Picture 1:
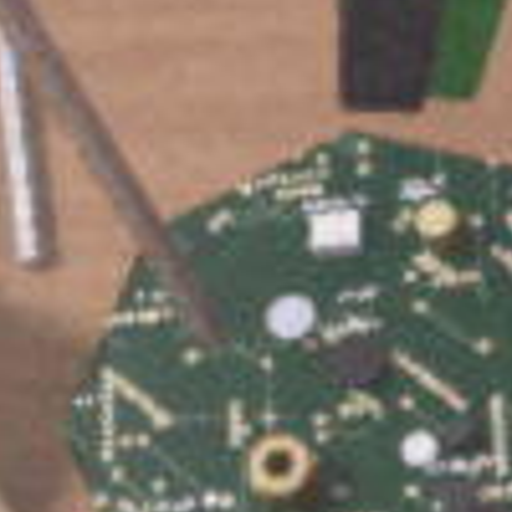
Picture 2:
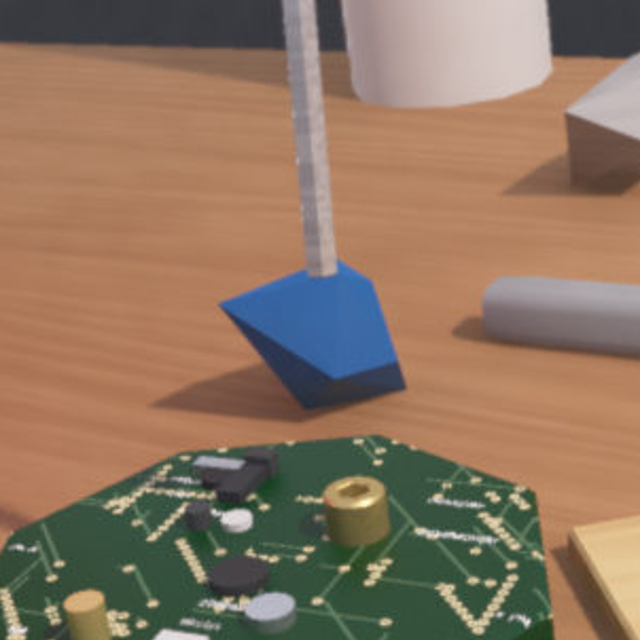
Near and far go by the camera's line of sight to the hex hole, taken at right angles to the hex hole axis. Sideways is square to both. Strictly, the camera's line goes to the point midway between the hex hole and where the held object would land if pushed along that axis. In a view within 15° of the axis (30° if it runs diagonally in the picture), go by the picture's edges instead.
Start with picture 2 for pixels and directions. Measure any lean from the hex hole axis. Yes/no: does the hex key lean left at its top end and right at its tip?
no

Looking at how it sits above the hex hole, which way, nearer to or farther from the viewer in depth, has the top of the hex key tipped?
Away from the viewer

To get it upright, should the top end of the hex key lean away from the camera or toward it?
toward

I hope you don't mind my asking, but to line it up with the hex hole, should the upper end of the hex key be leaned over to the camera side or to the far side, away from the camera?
Camera side

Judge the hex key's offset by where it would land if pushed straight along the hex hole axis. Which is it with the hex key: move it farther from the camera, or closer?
Move it farther from the camera, 2.1 mm.

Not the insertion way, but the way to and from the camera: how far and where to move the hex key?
2.1 mm farther from the camera
